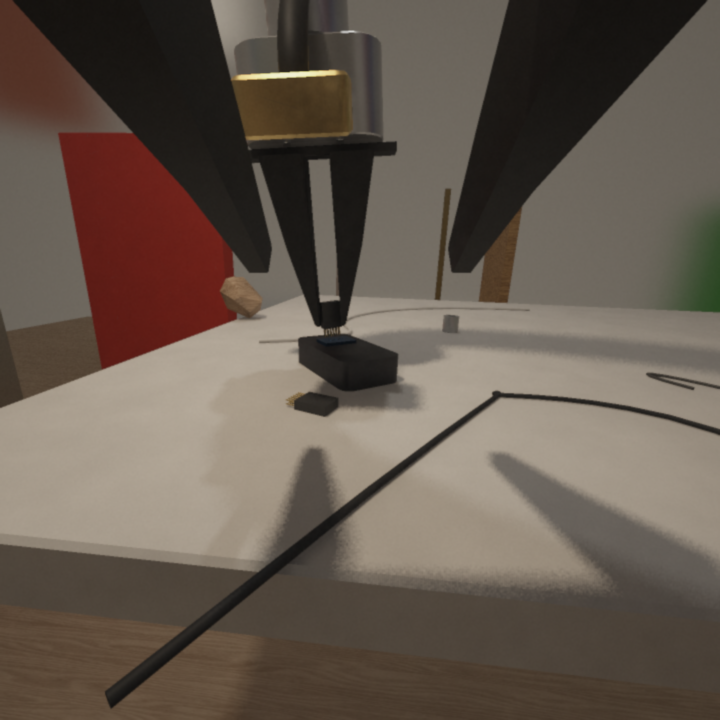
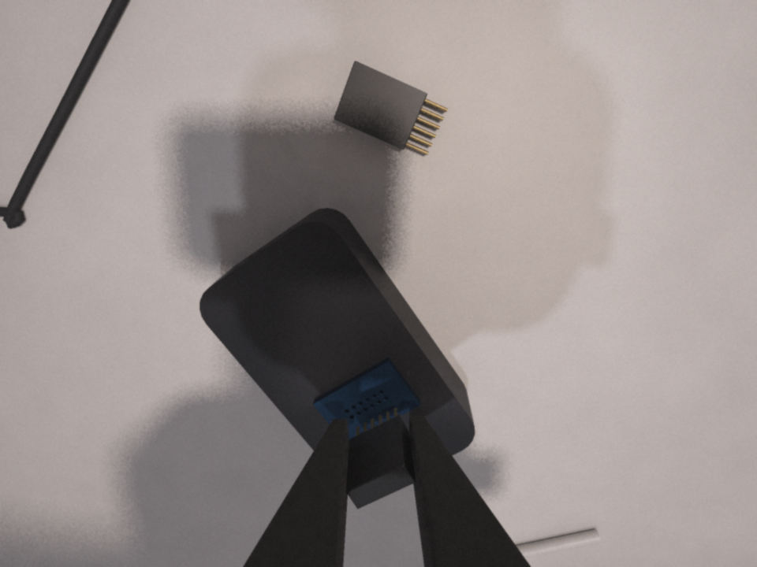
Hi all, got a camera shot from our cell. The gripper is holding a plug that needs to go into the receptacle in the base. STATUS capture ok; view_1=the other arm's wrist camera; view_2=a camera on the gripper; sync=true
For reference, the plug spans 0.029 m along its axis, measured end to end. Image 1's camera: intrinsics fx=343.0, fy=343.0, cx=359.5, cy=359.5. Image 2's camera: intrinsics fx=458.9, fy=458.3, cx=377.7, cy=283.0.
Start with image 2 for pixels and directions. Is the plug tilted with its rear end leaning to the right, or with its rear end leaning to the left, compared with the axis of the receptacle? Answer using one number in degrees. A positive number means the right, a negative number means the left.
4.1
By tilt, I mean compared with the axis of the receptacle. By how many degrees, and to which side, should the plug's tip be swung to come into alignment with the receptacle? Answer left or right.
4.1 degrees, right
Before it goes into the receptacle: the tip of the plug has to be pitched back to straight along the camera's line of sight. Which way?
Toward the lens
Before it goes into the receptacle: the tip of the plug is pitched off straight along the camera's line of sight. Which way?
Away from the lens
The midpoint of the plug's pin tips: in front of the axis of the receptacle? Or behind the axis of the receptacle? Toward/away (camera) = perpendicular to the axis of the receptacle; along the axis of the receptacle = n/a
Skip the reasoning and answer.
Behind
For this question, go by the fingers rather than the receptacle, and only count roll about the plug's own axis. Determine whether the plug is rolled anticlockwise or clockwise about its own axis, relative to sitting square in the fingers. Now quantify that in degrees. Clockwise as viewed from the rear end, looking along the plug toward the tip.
26.6 degrees anticlockwise
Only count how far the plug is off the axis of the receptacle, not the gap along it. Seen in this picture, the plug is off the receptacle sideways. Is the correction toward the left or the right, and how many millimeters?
Toward the left, 4.3 mm
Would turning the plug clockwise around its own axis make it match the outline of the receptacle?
No
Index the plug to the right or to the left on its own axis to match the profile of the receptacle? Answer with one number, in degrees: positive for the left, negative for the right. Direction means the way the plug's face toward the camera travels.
5.8
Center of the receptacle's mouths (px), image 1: (336, 339)
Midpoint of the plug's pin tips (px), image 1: (332, 335)
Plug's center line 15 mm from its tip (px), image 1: (330, 317)
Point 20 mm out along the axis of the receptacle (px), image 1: (336, 315)
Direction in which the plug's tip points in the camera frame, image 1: [0.05, 0.94, 0.34]
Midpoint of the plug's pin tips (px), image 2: (378, 421)
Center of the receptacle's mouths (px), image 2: (366, 404)
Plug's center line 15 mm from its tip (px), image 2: (379, 452)
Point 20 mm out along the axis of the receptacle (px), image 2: (359, 449)
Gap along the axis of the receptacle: 2.2 mm
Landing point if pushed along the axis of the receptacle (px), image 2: (378, 417)
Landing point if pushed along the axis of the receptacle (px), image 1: (332, 338)
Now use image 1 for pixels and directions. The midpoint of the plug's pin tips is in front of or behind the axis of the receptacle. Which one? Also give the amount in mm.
4.6 mm behind
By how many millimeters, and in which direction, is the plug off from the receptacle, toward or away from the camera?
4.6 mm away from the camera
